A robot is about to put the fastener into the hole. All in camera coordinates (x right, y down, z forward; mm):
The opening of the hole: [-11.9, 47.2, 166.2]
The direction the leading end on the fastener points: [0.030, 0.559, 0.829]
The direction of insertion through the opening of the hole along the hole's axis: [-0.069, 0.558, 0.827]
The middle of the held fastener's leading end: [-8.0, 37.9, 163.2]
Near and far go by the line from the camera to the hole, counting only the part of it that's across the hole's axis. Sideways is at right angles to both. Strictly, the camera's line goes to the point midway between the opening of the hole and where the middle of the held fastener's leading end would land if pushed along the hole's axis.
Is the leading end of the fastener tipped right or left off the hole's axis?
right

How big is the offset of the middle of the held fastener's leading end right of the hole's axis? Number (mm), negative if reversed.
3.2

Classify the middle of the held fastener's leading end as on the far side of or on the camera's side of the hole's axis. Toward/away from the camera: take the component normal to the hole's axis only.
far side
